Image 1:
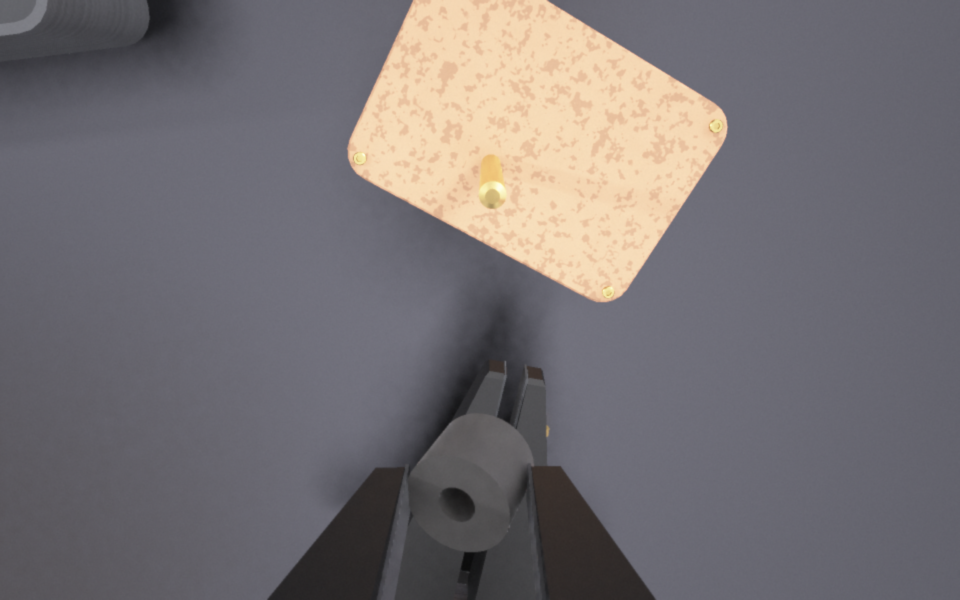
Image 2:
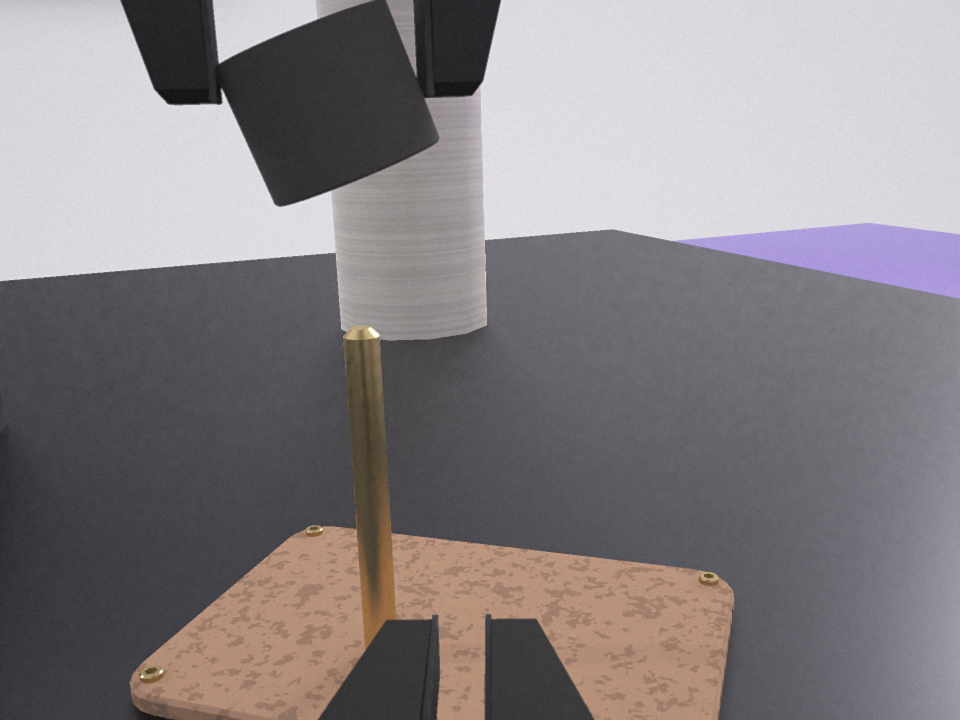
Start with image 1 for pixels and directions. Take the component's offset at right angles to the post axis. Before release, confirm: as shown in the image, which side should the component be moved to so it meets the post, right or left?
Right

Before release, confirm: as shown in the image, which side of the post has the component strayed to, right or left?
Left

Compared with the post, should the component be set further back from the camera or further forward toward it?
Further forward

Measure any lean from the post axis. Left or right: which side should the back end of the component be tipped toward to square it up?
Right

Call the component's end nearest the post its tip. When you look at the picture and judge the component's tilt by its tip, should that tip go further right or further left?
The tip should go further left.
